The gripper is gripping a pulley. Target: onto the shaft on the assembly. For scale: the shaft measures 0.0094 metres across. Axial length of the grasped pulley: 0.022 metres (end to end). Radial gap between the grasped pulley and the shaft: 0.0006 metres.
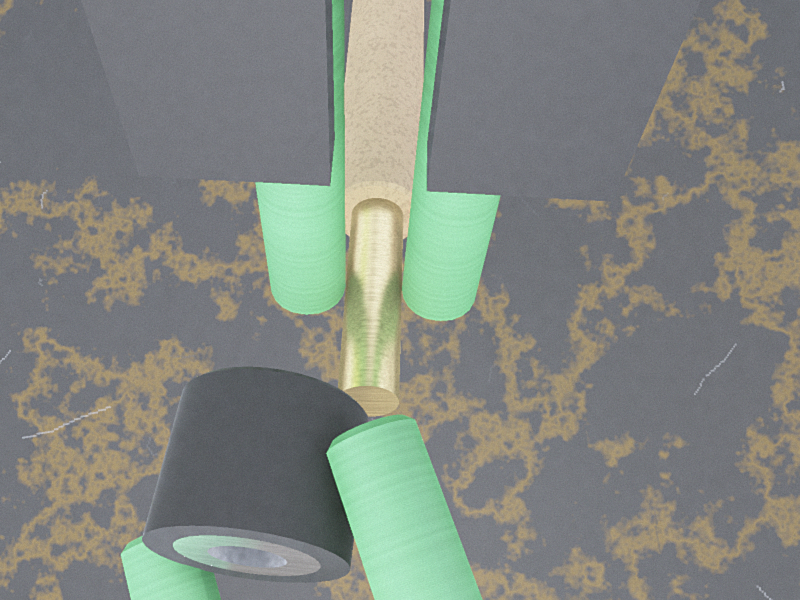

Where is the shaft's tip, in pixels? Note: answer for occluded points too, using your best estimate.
[367, 401]
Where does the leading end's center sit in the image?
[277, 407]
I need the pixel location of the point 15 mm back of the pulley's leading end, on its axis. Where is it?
[257, 506]
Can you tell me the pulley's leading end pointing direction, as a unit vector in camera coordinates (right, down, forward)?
[0.10, -0.84, 0.53]
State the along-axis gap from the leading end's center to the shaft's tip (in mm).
1.6
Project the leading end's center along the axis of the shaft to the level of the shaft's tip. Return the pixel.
[278, 398]
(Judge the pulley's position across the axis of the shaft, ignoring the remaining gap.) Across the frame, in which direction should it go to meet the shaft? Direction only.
right
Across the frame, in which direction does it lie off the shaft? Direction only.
left
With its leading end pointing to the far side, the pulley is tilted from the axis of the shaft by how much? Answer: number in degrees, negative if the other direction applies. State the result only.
-5
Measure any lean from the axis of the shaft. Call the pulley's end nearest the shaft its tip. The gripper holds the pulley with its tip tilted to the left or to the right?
The tip is tilted to the right.
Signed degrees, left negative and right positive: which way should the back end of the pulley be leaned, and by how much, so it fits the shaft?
+4°
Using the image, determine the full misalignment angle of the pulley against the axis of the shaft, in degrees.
6
